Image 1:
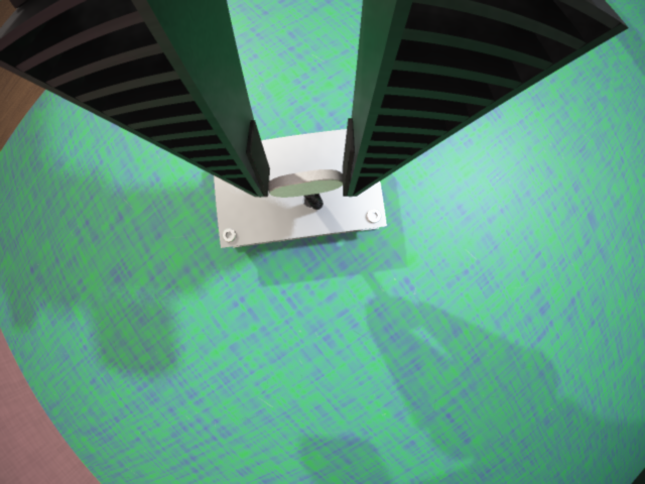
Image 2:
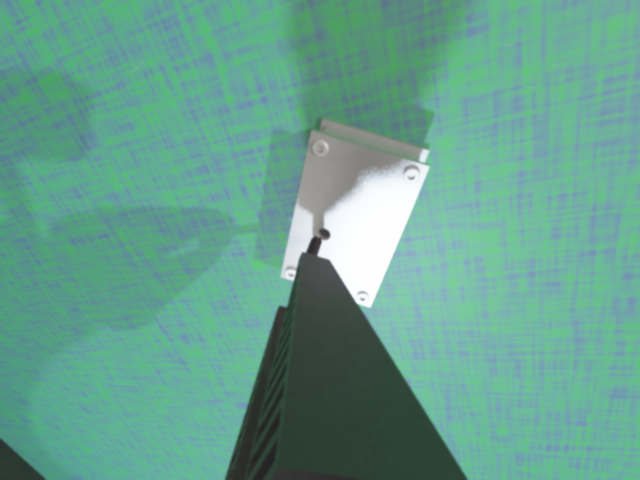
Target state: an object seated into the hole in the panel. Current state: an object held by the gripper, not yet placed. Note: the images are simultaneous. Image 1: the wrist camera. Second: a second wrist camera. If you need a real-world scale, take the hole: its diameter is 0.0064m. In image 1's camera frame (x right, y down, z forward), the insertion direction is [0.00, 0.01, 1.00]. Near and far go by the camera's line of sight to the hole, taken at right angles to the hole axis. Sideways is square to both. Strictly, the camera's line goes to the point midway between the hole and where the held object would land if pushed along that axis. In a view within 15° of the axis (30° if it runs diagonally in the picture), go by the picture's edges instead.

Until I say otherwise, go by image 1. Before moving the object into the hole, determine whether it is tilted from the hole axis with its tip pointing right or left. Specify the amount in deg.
right, 5 degrees
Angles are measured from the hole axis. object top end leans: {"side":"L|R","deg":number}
{"side":"L","deg":5}
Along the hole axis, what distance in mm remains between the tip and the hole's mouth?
3 mm
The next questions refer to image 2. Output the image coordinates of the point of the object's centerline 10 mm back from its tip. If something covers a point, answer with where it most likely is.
(312, 251)
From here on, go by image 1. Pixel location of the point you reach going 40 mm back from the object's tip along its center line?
(304, 182)
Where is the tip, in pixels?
(317, 203)
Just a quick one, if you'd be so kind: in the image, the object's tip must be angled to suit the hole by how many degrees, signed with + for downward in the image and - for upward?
-3°
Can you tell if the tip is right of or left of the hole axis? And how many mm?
right, 3 mm
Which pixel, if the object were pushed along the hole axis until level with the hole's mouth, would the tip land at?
(317, 204)
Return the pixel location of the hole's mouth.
(310, 200)
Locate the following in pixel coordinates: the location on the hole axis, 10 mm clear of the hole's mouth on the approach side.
(309, 197)
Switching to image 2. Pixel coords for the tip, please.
(316, 241)
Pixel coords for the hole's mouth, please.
(323, 234)
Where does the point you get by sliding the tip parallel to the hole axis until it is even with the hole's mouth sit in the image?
(317, 237)
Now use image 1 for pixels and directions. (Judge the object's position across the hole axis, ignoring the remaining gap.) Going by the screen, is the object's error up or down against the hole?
The error is down on the screen.
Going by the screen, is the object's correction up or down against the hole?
The correction is up on the screen.
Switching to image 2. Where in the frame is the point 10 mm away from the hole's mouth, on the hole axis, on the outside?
(319, 245)
